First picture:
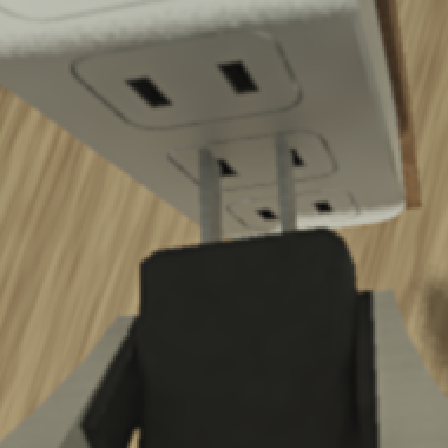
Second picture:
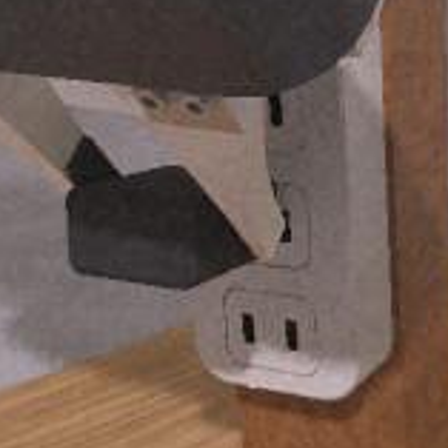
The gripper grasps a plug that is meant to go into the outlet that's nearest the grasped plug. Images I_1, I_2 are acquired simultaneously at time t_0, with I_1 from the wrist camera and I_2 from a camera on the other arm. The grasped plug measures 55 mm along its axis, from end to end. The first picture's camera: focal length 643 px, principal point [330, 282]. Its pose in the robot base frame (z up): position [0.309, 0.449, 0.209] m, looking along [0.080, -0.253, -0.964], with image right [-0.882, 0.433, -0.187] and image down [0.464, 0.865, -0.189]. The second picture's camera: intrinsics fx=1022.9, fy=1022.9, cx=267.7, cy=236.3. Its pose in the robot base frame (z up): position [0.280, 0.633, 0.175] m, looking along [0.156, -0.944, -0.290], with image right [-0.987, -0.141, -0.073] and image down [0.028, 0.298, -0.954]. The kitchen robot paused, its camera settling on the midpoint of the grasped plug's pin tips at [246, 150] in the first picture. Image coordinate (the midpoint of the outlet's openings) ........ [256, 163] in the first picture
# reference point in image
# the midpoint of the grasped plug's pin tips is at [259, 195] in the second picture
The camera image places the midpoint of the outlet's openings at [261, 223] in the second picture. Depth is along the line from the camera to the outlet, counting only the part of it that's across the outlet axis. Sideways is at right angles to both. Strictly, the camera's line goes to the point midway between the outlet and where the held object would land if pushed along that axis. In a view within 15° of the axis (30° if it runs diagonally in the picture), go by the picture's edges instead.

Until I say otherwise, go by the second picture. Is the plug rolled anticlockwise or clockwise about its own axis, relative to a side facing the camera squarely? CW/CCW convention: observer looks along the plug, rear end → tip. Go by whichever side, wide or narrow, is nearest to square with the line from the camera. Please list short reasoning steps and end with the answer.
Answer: Across its tip, its midline runs from [259, 182] to [259, 207]
Square to the camera, that would run from [255, 182] to [263, 207]
So it's rolled about 21° clockwise
So: Clockwise
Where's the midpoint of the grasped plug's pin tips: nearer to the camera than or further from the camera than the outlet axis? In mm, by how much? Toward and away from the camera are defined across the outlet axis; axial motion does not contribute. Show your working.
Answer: The second picture: tip at [259, 195], outlet at [261, 223]
The first picture: tip at [246, 150], outlet at [256, 163]
Let g be the gap along the axis, d the offset away from the second picture's camera, and s the offset downward in the second picture
s ≈ -6.4 mm
In the second picture it looks -2.9 mm out along the axis: 0.58 g + 0.82 d + 0.02 s = -2.9
In the first picture it looks -2.3 mm out along the axis: 0.92 g + 0.26 d + 0.28 s = -2.3
Solving: g = 0.5 mm, d = -3.7 mm
So: Nearer, 3.7 mm
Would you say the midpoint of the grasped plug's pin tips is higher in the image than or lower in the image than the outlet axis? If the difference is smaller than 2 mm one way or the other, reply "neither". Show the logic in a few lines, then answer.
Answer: Tip at [259, 195], outlet at [261, 223]
Gap along the axis ≈ 0.6 mm
Pushed straight in, it lands at [260, 194]
Its miss has a component of 26.4 px toward the top of the picture
Scale that way ≈ 4.11 px/mm
Offset = 26.4 / 4.11 = 6.4 mm
So: Higher
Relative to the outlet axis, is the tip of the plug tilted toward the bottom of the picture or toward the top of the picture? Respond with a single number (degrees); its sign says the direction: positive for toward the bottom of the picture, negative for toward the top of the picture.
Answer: 4
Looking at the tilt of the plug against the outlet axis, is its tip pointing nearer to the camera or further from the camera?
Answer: Further
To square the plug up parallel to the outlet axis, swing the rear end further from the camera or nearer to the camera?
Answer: Further
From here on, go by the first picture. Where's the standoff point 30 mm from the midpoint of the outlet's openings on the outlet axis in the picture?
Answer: [264, 331]
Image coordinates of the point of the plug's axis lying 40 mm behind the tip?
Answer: [257, 391]
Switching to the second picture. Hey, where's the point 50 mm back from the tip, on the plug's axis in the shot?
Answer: [138, 234]
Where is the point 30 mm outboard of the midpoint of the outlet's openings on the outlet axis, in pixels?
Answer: [192, 261]
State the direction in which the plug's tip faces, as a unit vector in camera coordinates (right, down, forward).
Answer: [0.48, -0.19, 0.86]
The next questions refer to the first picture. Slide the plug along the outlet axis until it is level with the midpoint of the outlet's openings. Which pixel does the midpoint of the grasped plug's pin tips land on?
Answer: [246, 146]
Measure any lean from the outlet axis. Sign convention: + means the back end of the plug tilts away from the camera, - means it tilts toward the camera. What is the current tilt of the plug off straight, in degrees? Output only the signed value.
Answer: -6
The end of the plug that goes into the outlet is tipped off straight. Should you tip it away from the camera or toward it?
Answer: toward
